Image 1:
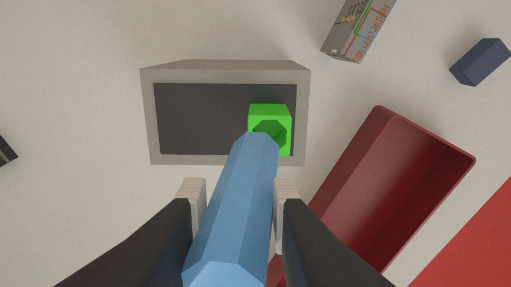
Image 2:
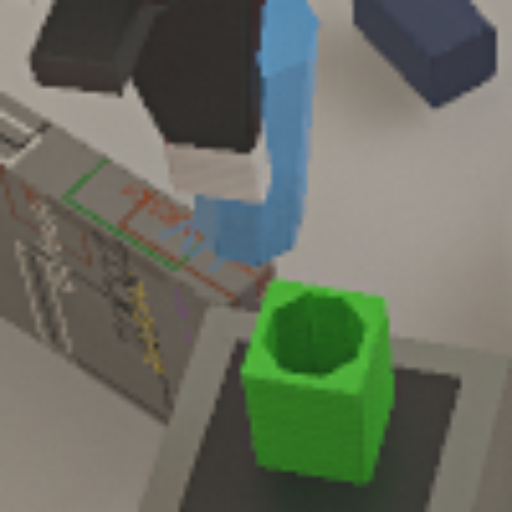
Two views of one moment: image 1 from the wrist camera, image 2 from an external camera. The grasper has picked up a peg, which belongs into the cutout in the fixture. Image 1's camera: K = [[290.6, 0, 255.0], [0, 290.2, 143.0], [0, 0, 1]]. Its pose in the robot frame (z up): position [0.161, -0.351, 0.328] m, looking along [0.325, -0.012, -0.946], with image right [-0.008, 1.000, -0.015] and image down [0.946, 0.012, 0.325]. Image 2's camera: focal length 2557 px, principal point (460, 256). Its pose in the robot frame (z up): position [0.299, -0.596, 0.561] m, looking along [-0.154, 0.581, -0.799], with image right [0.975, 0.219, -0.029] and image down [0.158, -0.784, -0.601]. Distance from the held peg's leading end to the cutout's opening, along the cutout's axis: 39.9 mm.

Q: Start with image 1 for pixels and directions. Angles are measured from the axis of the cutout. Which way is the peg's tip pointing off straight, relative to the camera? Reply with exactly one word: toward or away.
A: toward
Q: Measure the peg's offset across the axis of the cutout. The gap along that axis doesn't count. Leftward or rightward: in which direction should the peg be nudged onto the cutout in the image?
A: Rightward
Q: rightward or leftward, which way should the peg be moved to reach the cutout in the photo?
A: rightward
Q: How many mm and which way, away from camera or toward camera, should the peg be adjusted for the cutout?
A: 6.7 mm away from the camera.
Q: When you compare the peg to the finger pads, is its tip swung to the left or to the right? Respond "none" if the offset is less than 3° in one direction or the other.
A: Right
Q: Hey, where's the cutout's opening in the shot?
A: (269, 136)
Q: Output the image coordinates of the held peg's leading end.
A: (256, 152)
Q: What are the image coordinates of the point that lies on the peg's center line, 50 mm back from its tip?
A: (228, 262)
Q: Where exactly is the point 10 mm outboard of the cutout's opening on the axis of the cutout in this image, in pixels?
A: (269, 142)
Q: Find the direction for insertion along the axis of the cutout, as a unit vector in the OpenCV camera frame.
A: [0.02, -0.32, 0.95]
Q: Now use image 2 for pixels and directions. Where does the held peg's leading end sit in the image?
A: (249, 219)
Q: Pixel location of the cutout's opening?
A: (314, 334)
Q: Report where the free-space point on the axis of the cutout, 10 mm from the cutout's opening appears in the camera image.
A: (310, 301)
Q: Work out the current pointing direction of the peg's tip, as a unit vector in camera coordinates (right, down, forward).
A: [-0.09, 0.48, 0.87]
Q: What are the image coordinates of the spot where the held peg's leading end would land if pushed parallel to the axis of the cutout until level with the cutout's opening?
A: (271, 356)
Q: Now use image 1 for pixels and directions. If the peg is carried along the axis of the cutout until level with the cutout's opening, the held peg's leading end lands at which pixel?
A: (257, 124)
